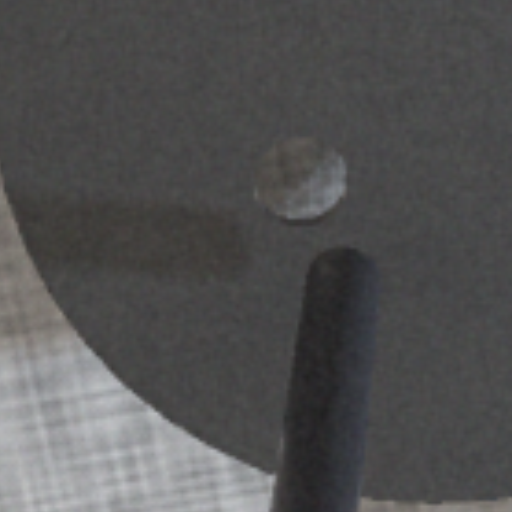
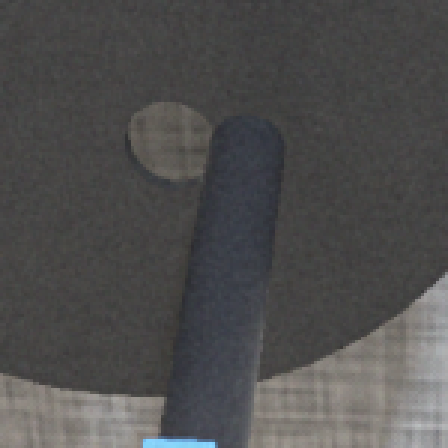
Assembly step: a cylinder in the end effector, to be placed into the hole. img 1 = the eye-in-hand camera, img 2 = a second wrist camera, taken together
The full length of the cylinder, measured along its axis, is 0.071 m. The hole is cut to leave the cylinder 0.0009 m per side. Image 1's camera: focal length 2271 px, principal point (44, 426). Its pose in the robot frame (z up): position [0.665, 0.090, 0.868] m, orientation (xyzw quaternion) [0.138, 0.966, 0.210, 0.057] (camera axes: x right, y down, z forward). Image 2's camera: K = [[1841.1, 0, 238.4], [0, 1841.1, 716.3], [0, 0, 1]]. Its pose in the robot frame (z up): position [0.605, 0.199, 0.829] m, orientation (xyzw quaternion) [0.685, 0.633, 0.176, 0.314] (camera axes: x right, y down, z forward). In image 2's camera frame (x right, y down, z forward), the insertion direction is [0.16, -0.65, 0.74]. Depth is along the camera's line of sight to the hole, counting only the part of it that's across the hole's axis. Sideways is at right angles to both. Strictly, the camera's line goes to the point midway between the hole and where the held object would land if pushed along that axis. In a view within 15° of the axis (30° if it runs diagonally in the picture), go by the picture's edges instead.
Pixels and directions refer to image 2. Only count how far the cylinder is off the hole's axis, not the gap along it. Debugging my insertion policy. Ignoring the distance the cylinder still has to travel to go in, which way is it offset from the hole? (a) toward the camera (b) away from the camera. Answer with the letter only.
a
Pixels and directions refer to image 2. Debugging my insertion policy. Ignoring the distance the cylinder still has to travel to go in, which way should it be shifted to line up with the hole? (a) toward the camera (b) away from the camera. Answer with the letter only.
b
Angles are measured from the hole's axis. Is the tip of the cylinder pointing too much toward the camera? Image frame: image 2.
Yes
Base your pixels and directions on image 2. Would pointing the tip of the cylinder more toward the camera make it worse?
Yes
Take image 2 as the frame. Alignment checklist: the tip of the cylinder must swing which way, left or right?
right
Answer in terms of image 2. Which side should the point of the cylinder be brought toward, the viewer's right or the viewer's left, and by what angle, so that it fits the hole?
The viewer's right, 7°
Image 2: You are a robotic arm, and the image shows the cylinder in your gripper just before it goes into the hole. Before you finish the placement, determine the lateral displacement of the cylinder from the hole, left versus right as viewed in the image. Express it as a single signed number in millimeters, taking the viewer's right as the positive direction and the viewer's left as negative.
+6 mm
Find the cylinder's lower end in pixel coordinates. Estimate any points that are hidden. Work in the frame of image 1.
(343, 281)
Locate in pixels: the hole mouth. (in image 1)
(301, 182)
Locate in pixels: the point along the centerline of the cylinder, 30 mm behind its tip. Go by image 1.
(321, 452)
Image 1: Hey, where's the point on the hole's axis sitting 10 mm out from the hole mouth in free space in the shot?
(307, 220)
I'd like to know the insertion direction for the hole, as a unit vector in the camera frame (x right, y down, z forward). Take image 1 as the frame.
[0.05, -0.42, 0.91]
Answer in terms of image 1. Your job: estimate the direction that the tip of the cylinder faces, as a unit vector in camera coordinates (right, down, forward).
[0.17, -0.50, 0.85]
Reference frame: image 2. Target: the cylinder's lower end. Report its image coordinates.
(246, 149)
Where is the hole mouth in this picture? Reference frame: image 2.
(170, 146)
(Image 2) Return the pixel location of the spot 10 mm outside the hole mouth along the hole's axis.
(149, 195)
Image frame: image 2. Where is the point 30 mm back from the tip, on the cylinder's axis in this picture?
(215, 365)
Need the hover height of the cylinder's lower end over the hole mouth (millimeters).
5 mm
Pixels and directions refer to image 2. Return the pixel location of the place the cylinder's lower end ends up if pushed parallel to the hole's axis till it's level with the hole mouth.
(256, 124)
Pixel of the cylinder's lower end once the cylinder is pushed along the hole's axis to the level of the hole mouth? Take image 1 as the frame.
(339, 259)
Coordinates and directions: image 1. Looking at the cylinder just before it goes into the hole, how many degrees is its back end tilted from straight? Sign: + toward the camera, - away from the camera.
-4°
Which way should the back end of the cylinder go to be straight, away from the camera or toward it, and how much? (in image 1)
Toward the camera, 4 degrees.
